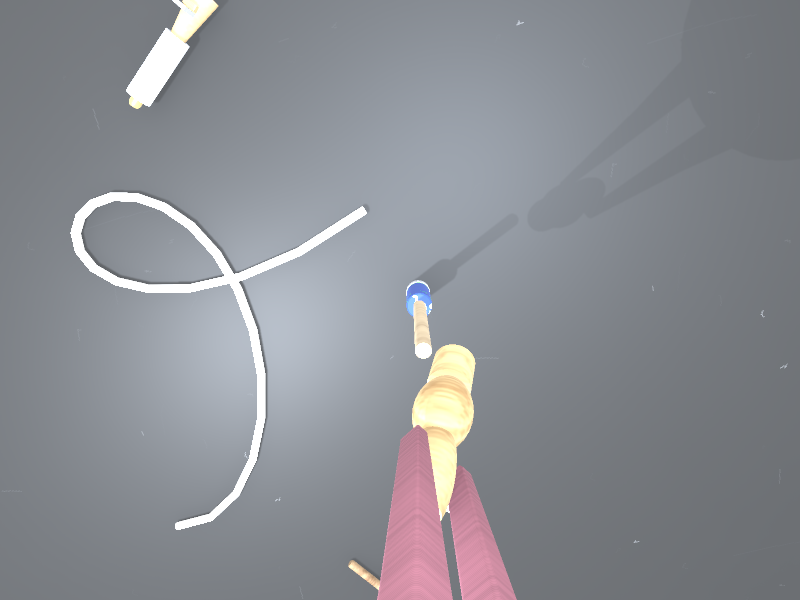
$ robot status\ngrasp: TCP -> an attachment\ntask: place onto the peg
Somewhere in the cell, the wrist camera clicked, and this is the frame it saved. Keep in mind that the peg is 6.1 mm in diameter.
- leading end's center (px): [454, 361]
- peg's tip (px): [423, 351]
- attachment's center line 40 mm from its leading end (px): [435, 445]
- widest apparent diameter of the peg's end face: 13 px
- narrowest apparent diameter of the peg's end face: 13 px
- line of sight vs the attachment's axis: 35°
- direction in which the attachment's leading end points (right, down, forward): [0.23, -0.45, 0.86]
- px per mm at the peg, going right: 2.8
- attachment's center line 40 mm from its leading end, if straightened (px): [469, 417]
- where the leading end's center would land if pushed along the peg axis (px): [452, 353]
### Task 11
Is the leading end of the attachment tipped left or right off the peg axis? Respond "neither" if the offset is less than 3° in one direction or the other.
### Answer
right
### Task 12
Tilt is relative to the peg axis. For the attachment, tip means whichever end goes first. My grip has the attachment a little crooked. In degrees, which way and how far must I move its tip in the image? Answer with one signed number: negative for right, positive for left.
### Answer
15°
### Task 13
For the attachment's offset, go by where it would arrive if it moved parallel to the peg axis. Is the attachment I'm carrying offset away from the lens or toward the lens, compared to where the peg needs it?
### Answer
It's offset away from the lens.
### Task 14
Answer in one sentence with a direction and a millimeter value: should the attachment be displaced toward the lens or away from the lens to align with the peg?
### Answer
It should be displaced 2.8 mm toward the lens.
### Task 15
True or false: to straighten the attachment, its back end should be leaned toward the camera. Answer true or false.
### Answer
true
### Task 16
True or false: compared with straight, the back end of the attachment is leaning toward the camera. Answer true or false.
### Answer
false
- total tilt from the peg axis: 19°
